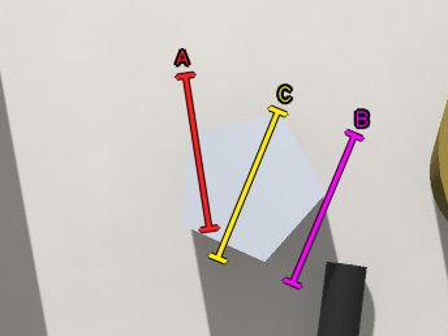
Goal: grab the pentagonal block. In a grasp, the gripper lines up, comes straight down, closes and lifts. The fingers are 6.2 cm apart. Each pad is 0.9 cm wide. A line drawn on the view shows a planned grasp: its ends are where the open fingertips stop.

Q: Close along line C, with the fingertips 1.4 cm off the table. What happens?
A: It's held firmly, and lifts cleanly.
